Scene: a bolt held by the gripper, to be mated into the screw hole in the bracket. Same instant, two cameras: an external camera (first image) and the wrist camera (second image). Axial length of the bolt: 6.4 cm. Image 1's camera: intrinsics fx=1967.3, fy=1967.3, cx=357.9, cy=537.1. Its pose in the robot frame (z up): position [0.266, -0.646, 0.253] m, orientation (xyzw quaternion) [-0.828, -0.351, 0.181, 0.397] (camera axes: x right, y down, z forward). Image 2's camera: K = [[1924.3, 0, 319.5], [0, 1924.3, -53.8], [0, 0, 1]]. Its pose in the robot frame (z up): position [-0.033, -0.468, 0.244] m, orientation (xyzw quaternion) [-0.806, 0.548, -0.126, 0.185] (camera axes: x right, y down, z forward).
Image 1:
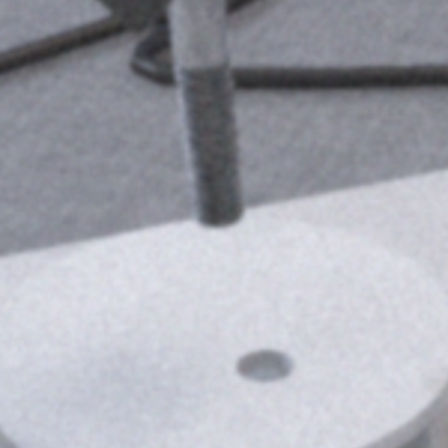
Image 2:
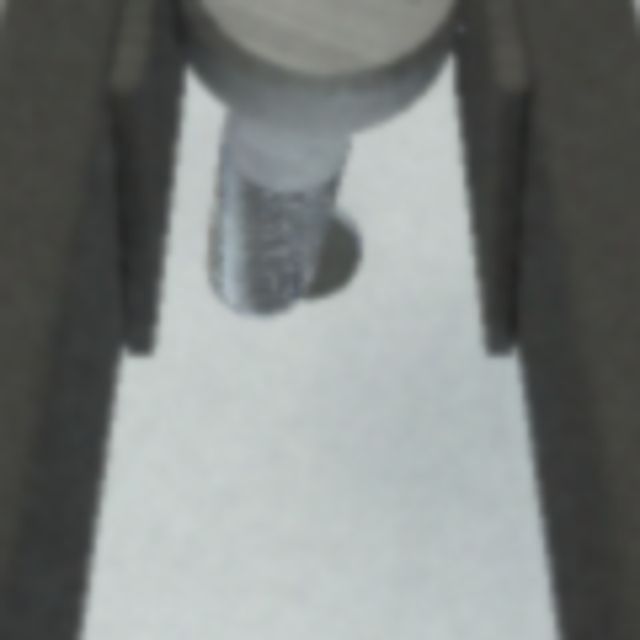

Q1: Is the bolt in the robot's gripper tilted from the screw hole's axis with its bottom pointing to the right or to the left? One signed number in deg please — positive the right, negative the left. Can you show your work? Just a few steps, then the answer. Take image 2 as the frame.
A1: Bottom at x=259, y=267
50 mm back along its center line: x=306, y=40
If it were straight, that would be at x=238, y=54
The difference has a component of 68.9 px to the right
At about 14.82 px/mm, that's 68.9 / 14.82 = 4.6 mm
Its rear end leans asin(4.6 / 50) = 5° that way, so its bottom points to the left
So: -5

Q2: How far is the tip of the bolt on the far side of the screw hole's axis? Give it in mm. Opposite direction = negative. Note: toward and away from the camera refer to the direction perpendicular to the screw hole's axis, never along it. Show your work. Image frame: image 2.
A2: Image 2: bottom at x=259, y=267, screw hole at x=309, y=248
Image 1: bottom at x=218, y=215, screw hole at x=265, y=365
Let g be the gap along the axis, d the offset away from image 2's camera, and s the offset to the right in image 2
s ≈ -5.0 mm
In image 2 it looks -1.7 mm out along the axis: 0.29 g + 0.96 d + 0.04 s = -1.7
In image 1 it looks 28.3 mm out along the axis: 0.84 g - 0.24 d - 0.49 s = 28.3
Solving: g = 27.9 mm, d = -10.0 mm
So: -10.0
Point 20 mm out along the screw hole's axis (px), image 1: x=259, y=274
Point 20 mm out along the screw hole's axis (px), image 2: x=308, y=186
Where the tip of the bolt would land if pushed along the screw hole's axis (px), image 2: x=266, y=344
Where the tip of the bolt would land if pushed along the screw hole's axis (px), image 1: x=228, y=342

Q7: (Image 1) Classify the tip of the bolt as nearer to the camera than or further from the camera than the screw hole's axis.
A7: Further

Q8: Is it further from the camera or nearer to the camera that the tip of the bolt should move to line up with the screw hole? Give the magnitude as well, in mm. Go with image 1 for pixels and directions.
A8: Nearer, 9.0 mm
